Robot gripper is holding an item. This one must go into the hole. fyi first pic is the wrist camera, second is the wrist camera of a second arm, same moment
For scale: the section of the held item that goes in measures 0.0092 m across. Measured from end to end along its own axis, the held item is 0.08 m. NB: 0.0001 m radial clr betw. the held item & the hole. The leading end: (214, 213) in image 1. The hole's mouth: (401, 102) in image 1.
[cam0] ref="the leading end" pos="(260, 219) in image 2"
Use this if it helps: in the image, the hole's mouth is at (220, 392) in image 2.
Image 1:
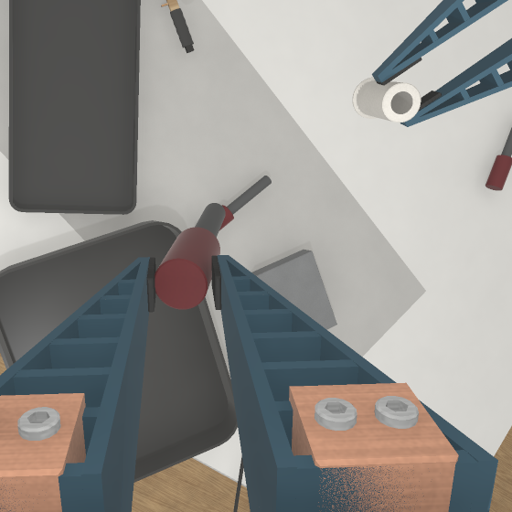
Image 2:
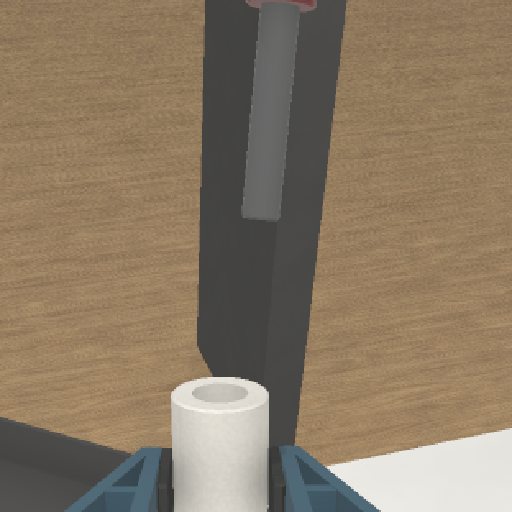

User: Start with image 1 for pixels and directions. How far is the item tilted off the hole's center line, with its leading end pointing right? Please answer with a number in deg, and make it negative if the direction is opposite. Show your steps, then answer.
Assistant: Leading end at (214, 213)
50 mm back along its center line: (196, 251)
If it were straight, that would be at (224, 249)
The difference has a component of 27.5 px left
At about 2.93 px/mm, that's 27.5 / 2.93 = 9.4 mm
Its tail end leans asin(9.4 / 50) = 11° that way, so its leading end points right
So: +11

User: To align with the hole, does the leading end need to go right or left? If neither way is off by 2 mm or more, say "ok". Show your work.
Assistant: Leading end at (214, 213), hole at (401, 102)
Gap along the axis ≈ 11.2 mm
Pushed straight in, it lands at (213, 206)
Its miss has a component of 181.9 px left
Scale that way ≈ 2.3 px/mm
Offset = 181.9 / 2.3 = 79.1 mm
So: right

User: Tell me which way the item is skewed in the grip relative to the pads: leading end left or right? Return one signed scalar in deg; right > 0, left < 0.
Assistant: +11

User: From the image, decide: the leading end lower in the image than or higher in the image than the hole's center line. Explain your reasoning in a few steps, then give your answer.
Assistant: Leading end at (214, 213), hole at (401, 102)
Gap along the axis ≈ 11.2 mm
Pushed straight in, it lands at (213, 206)
Its miss has a component of 103.4 px toward the bottom of the picture
Scale that way ≈ 2.32 px/mm
Offset = 103.4 / 2.32 = 44.6 mm
So: lower

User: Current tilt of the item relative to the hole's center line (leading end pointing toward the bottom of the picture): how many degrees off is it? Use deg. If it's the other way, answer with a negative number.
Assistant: -1
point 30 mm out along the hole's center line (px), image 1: (432, 107)
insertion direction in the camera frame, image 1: [-0.02, -0.31, 0.95]
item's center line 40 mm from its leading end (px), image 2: (276, 41)
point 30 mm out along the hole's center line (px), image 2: (218, 208)
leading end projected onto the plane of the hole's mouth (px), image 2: (259, 265)
